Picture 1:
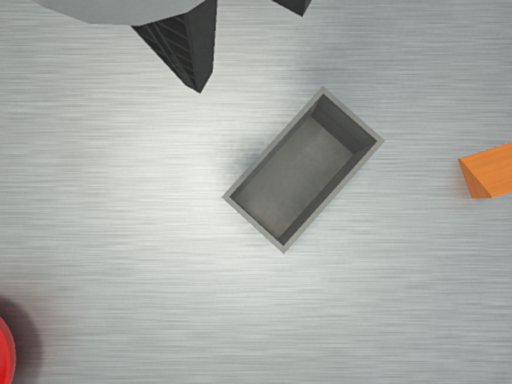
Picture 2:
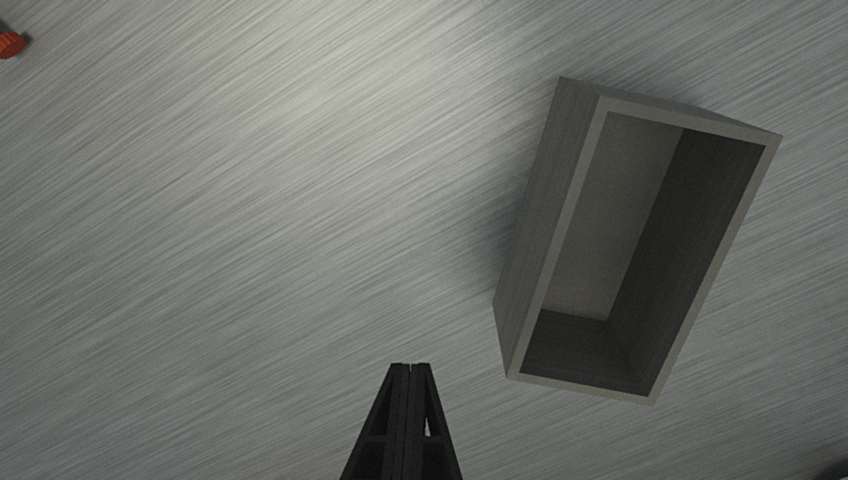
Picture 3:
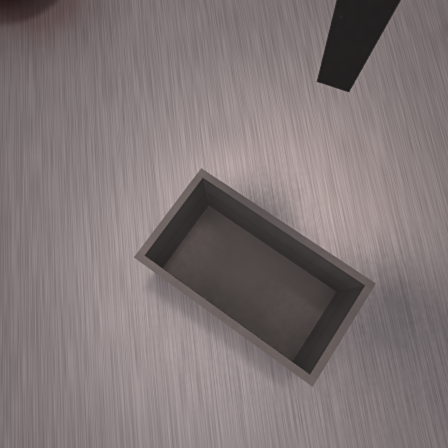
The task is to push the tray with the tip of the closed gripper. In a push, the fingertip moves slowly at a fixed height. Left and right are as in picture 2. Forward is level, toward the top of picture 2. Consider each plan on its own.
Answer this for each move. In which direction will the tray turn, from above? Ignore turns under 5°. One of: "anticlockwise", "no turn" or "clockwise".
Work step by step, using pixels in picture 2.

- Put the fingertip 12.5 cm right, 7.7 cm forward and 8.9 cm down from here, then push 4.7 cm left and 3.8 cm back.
Center of mass: [602, 233]
Path: [793, 33] to [633, 145]
Looking along the push, its line passes 2.9 cm right of the center of mass.
Pushing on the right turns it counterclockwise.
Answer: anticlockwise

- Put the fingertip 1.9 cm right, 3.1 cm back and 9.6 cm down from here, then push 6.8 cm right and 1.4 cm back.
Center of mass: [602, 233]
Path: [467, 301] to [620, 331]
Looking along the push, its line passes 4.1 cm right of the center of mass.
Pushing on the right turns it counterclockwise.
Answer: anticlockwise

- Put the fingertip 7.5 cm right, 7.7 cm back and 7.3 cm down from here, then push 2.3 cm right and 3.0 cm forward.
Center of mass: [602, 233]
Path: [597, 424] to [665, 367]
Looking along the push, its line passes 4.7 cm right of the center of mass.
Pushing on the right turns it counterclockwise.
Answer: anticlockwise

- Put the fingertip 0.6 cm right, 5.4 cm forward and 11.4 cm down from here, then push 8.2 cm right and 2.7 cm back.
Center of mass: [602, 233]
Path: [437, 93] to [633, 160]
Looking along the push, its line passes 3.0 cm left of the center of mass.
Pushing on the left turns it clockwise.
Answer: clockwise

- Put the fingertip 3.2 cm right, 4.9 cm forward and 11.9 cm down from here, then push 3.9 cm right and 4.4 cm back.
Center of mass: [602, 233]
Path: [501, 105] to [584, 206]
Looking along the push, its line passes 0.1 cm left of the center of mass.
The fingertip meets that side 37° from head-on, so it slides along it, and the force ends up left of the center of mass.
That turns it clockwise.
Answer: clockwise
